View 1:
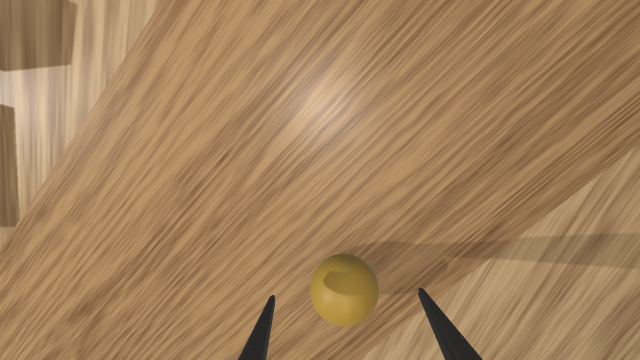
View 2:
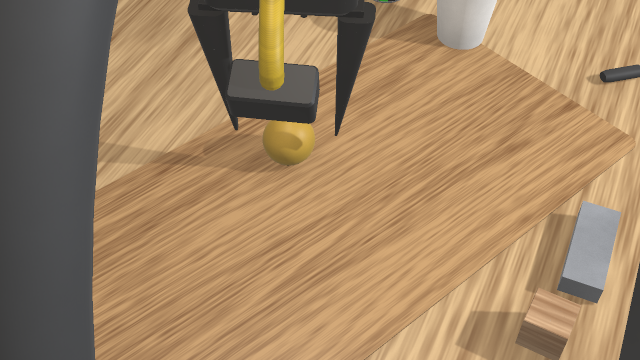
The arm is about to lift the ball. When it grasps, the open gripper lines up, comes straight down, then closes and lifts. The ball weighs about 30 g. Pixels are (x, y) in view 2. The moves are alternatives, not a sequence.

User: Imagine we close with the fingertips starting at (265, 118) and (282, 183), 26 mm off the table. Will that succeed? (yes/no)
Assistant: no

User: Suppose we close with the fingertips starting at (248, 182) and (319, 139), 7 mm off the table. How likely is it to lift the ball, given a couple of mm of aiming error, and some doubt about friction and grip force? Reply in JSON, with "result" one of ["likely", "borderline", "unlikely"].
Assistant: {"result": "likely"}

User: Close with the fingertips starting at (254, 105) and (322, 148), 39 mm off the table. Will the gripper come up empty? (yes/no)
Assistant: yes

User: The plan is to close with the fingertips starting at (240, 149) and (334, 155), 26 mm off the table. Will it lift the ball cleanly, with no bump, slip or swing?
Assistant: No

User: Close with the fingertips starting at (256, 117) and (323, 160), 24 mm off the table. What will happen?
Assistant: It's held firmly, and lifts cleanly.

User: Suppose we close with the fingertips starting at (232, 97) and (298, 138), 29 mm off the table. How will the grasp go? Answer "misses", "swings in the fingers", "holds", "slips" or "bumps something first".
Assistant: bumps something first
